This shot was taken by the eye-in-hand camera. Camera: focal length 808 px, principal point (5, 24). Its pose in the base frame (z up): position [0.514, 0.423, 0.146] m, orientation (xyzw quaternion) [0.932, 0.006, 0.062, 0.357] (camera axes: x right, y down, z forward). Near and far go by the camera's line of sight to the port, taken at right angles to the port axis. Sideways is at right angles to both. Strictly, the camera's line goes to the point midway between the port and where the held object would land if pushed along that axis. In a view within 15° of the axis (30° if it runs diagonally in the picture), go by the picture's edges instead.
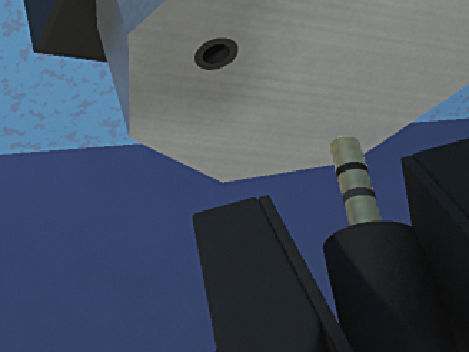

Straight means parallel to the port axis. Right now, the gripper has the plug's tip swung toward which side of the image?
Right
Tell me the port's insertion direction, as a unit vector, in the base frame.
[0.00, 0.00, -1.00]
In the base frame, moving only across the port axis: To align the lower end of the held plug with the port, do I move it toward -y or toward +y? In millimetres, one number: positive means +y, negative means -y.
-1.7
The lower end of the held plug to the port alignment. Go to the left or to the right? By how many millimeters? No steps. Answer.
left, 9.6 mm
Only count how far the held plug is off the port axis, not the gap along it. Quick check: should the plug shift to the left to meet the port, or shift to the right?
It should shift to the left.
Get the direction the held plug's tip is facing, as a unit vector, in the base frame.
[0.17, 0.08, -0.98]
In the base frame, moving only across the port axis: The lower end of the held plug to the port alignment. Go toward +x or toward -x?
-x
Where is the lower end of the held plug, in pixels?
(343, 141)
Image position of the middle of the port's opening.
(216, 54)
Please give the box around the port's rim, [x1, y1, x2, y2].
[202, 43, 229, 63]
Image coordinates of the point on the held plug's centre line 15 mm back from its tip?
(374, 253)
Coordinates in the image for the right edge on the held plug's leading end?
(354, 138)
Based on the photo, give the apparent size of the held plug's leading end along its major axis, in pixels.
21 px
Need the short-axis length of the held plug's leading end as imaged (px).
11 px
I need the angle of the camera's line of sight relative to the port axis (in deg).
49°
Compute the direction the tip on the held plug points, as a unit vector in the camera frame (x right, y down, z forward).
[0.07, -0.72, 0.69]
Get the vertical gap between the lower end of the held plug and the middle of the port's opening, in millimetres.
17.8 mm
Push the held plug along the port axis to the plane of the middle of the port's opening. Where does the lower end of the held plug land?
(290, 42)
